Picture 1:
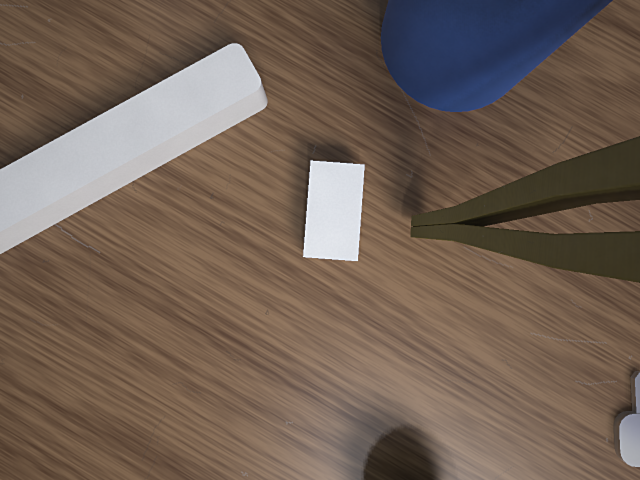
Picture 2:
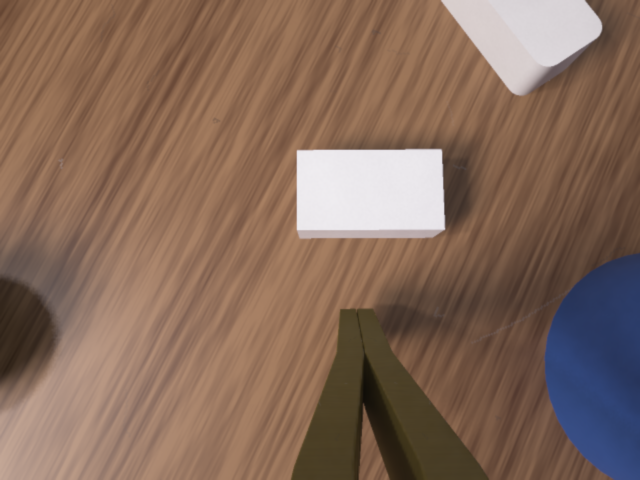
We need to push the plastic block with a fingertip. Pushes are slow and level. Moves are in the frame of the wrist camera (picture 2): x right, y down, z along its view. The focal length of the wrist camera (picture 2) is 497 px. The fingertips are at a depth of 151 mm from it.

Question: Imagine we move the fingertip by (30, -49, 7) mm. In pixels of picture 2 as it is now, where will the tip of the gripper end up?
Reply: (449, 175)

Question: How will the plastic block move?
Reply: It slides, and turns counterclockwise by about 40° (seen from above).

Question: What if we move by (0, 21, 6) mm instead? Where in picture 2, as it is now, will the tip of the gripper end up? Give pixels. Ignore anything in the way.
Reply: (355, 396)
